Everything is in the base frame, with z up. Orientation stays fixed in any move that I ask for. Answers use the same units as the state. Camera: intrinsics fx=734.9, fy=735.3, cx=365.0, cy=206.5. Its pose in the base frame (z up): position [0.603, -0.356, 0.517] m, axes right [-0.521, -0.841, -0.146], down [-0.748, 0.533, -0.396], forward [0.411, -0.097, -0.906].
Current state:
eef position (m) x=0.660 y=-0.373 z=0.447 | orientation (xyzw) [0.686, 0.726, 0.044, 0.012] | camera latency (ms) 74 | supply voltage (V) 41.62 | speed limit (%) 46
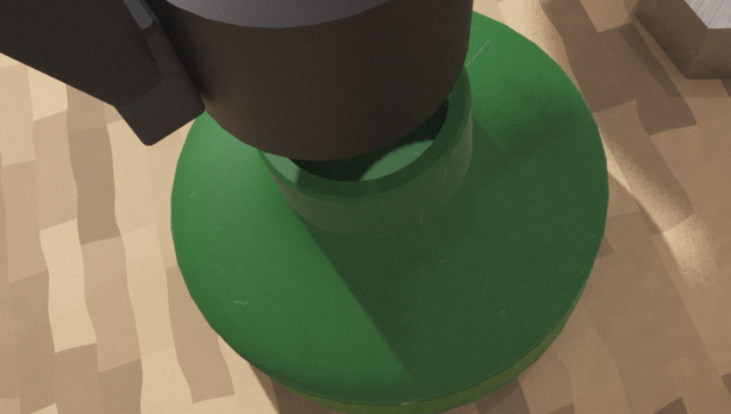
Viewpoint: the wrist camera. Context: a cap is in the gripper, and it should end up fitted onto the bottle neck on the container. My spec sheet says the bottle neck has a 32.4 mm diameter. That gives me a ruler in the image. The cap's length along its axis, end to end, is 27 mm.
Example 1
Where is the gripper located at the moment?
x=0.660 y=-0.373 z=0.447
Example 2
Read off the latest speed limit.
46%
